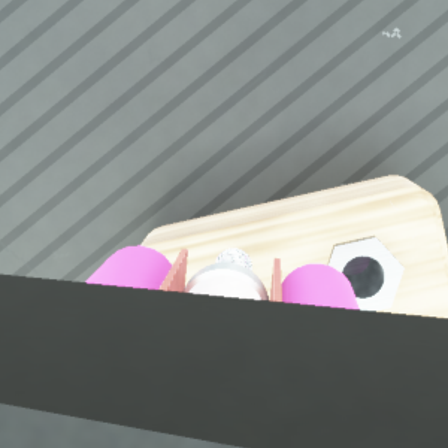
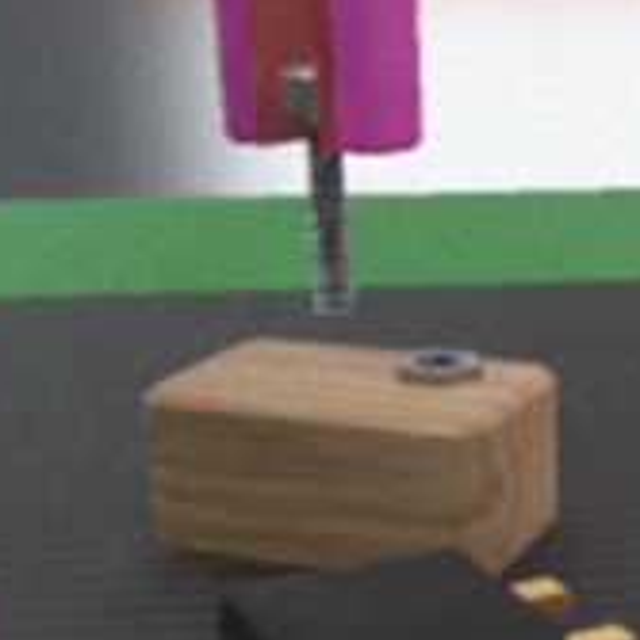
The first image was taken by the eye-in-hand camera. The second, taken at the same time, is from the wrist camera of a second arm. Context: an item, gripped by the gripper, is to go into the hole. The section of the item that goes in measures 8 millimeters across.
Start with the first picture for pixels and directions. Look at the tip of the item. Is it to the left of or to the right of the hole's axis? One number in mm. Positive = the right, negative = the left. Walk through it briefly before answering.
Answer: Tip at [233, 266], hole at [363, 277]
Gap along the axis ≈ 6.1 mm
Pushed straight in, it lands at [234, 261]
Its miss has a component of 128.6 px to the left
Scale that way ≈ 4.65 px/mm
Offset = 128.6 / 4.65 = 27.7 mm
Answer: -27.7
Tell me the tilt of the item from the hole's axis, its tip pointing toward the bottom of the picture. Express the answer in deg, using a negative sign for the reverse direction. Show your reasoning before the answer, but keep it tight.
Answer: Tip at [233, 266]
20 mm back along its center line: [229, 285]
If it were straight, that would be at [231, 285]
The difference has a component of 0.3 px toward the top of the picture
At about 5.2 px/mm, that's 0.3 / 5.2 = 0.1 mm
Its tail end leans asin(0.1 / 20) = 0° that way
Answer: 0
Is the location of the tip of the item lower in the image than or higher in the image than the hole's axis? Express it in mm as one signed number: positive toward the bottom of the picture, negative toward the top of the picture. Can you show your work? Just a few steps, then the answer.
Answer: Tip at [233, 266], hole at [363, 277]
Gap along the axis ≈ 6.1 mm
Pushed straight in, it lands at [234, 261]
Its miss has a component of 16.3 px toward the top of the picture
Scale that way ≈ 4.58 px/mm
Offset = 16.3 / 4.58 = 3.6 mm
Answer: -3.6
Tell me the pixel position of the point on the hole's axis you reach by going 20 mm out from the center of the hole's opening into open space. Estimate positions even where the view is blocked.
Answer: [373, 296]
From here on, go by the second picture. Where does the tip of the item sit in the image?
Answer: [334, 308]
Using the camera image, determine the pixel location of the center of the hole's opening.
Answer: [438, 361]
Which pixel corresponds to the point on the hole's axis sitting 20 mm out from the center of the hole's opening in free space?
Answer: [435, 256]
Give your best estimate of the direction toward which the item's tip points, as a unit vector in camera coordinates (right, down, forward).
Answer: [0.02, 0.93, 0.37]
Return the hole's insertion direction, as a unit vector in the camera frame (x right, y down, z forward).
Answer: [0.00, 0.92, 0.39]
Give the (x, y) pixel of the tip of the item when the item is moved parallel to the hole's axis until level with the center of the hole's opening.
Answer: [336, 338]
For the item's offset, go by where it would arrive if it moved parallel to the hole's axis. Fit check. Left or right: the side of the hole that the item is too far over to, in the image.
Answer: Left
